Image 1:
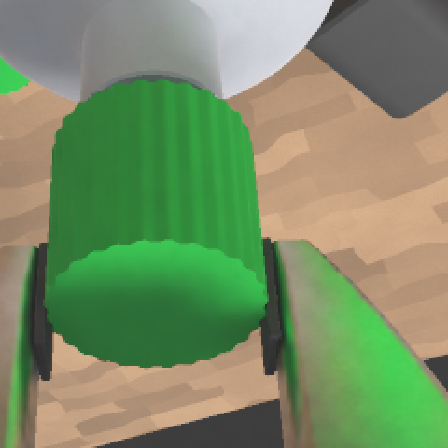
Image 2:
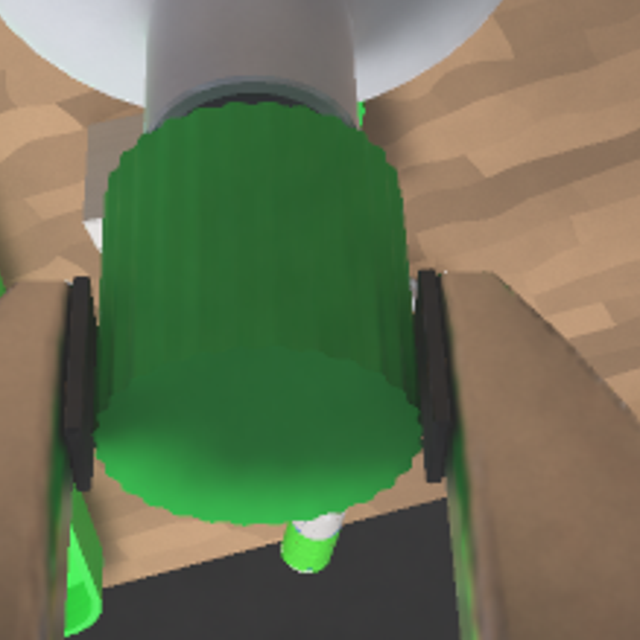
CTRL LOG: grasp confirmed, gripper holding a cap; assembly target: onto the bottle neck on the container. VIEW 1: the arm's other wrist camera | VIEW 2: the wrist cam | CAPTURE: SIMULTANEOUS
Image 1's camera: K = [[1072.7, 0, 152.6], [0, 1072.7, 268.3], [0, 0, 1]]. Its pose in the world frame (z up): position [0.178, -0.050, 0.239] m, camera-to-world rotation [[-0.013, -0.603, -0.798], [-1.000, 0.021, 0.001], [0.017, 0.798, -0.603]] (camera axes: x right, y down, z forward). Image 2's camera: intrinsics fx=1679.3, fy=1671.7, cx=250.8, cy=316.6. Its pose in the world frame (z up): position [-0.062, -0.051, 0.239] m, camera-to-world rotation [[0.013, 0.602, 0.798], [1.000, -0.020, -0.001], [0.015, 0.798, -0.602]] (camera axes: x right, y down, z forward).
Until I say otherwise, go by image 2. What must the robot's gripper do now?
It's lined up and straight, so guide it straight on.

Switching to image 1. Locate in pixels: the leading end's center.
[152, 153]

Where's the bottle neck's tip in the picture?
[152, 126]

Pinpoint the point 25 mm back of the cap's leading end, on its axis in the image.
[155, 291]

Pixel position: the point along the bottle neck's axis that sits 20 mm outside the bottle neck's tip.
[154, 229]

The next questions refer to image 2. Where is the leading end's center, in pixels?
[253, 205]

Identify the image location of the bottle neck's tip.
[252, 155]

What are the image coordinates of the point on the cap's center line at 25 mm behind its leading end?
[257, 416]

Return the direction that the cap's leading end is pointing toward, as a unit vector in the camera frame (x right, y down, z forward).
[-0.02, -0.80, 0.60]

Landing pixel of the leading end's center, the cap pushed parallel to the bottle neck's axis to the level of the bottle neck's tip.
[252, 159]

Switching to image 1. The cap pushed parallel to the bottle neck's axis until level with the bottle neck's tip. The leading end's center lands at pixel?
[152, 123]
